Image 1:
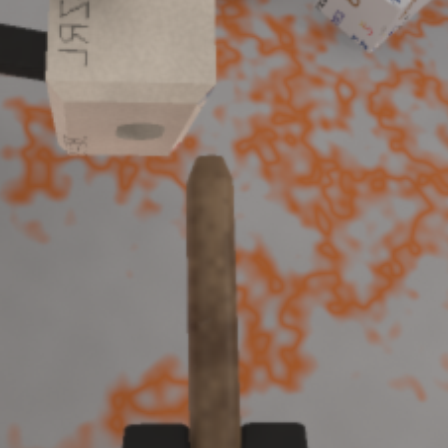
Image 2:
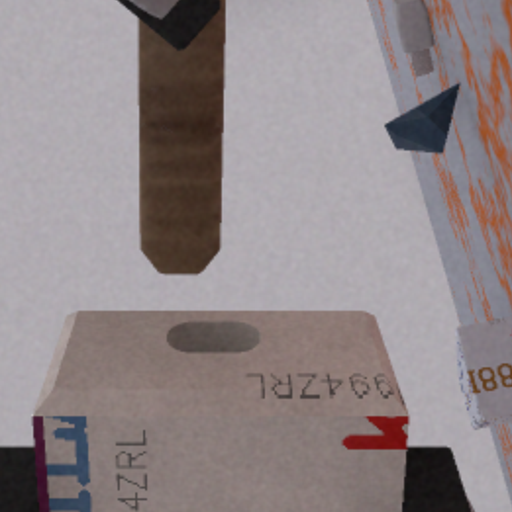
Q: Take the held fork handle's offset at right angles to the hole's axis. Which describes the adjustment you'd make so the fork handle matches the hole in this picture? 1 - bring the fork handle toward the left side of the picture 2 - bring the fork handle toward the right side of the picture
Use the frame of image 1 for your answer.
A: 1
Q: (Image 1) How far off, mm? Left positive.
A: -11.8 mm
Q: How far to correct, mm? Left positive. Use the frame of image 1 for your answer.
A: 11.8 mm
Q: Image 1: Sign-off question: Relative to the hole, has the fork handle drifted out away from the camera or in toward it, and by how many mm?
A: In toward the camera, 4.5 mm
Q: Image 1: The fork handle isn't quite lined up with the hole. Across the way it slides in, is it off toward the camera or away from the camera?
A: toward
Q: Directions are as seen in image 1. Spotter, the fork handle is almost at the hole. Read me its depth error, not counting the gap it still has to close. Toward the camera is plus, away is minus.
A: +4.5 mm
